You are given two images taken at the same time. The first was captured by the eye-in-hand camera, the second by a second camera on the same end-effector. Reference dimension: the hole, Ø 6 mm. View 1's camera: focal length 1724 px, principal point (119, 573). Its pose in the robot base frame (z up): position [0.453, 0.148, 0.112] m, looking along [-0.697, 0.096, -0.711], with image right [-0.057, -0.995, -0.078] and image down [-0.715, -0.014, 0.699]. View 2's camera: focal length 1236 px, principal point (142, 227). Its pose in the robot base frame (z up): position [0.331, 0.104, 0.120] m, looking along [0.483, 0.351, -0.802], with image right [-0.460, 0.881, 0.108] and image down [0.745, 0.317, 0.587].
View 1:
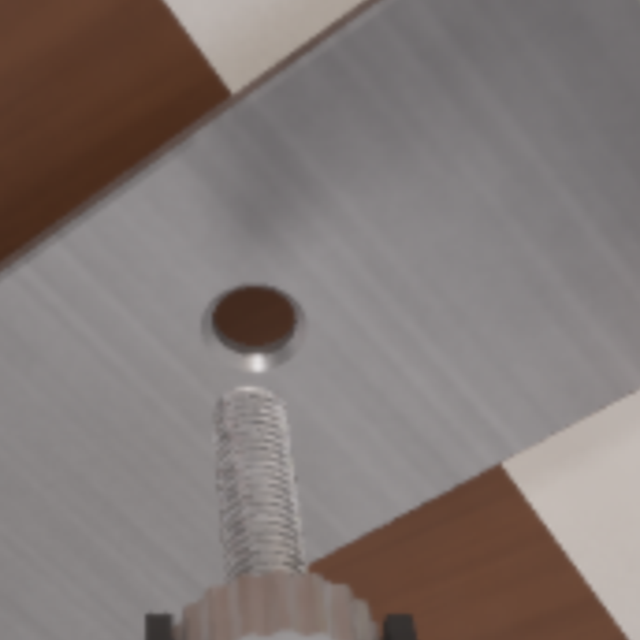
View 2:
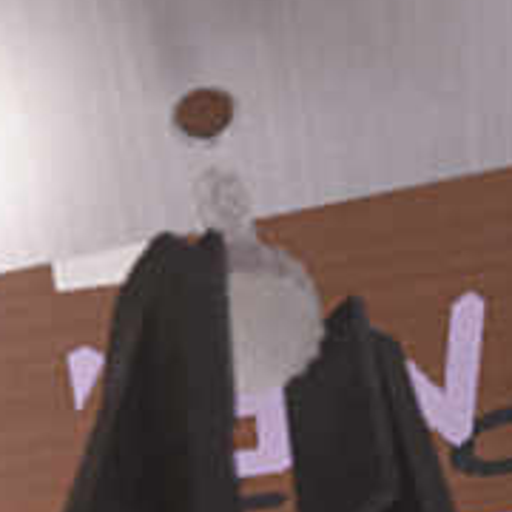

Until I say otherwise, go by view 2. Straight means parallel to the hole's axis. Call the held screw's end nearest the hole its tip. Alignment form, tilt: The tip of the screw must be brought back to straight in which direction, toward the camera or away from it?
The tip must be brought back 6° toward the camera.
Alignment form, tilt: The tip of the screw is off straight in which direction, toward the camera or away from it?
The tip is off straight by 6° away from the camera.
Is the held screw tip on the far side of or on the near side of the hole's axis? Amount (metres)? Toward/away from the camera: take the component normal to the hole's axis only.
0.0010 m to the far side
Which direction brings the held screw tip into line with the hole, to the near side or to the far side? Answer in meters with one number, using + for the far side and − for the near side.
-0.0010
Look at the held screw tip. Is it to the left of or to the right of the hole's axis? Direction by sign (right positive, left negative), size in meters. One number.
-0.0008
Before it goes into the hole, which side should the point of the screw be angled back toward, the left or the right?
It should be angled back toward the left.
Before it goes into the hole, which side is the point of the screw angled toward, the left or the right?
It's angled toward the right.
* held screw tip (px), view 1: (249, 412)
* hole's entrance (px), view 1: (254, 328)
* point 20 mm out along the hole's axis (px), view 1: (246, 521)
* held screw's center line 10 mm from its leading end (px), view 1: (260, 522)
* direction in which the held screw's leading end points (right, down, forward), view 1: [-0.02, -0.74, 0.68]
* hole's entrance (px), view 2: (206, 118)
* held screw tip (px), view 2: (217, 187)
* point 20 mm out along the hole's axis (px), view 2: (239, 234)
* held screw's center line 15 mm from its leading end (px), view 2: (235, 273)
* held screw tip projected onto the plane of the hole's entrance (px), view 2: (200, 128)
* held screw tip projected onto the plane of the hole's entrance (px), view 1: (252, 313)
